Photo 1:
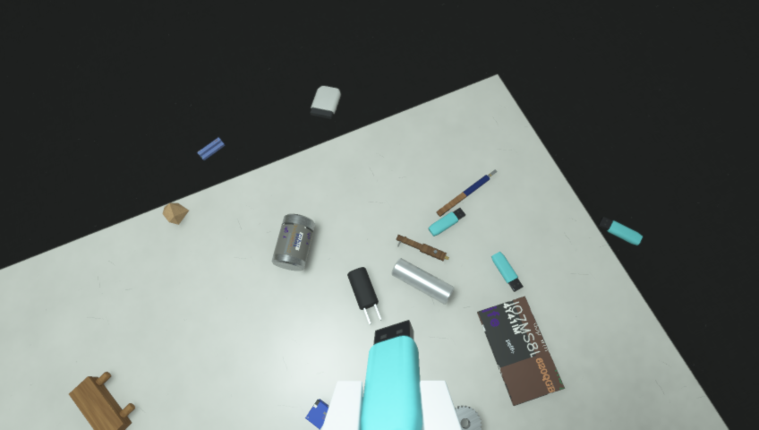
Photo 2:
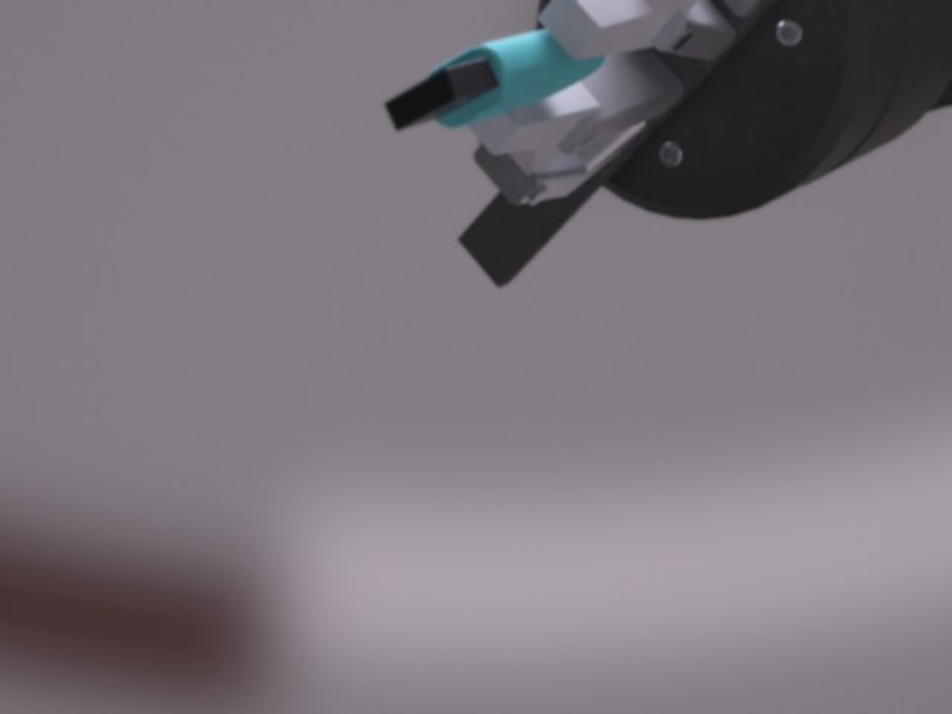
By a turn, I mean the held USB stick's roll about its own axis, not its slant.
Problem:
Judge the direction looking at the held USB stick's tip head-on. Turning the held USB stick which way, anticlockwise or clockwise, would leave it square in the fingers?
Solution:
Anticlockwise
